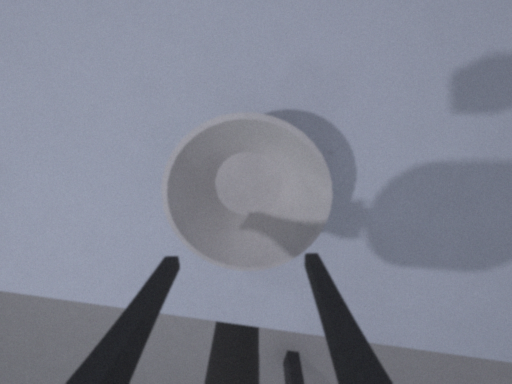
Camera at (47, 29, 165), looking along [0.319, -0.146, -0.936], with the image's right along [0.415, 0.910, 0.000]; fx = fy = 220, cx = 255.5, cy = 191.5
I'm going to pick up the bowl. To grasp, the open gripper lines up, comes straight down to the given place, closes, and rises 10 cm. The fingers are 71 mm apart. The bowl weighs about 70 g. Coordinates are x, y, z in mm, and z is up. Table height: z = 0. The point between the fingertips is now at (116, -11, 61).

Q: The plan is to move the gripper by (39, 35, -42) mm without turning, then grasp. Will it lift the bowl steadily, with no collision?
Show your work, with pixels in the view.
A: Open fingertips: (261, 248) and (352, 247)
Their height above the table: 20 mm
Way in: a finger hits the bowl at (254, 267).
Answer: No.
